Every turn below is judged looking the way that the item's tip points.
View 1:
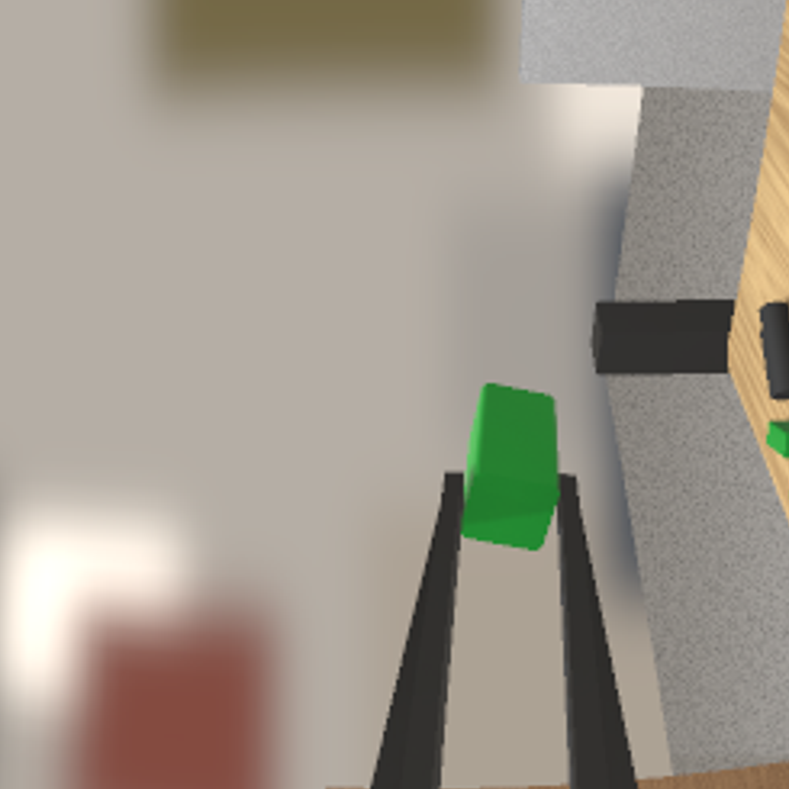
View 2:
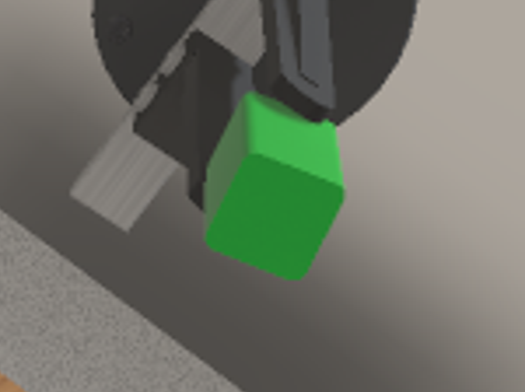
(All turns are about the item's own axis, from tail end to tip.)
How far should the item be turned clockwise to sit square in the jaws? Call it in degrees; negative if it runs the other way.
-12

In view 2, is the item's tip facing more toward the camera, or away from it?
toward
